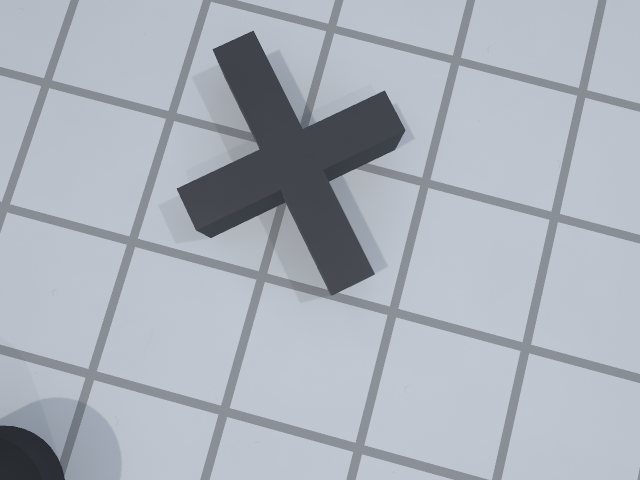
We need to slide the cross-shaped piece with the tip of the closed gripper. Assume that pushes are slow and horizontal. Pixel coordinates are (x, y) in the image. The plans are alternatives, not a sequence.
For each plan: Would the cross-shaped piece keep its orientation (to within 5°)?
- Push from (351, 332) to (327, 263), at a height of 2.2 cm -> Yes.
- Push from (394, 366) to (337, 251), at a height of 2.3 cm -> Yes.
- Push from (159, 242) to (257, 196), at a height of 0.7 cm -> Yes.
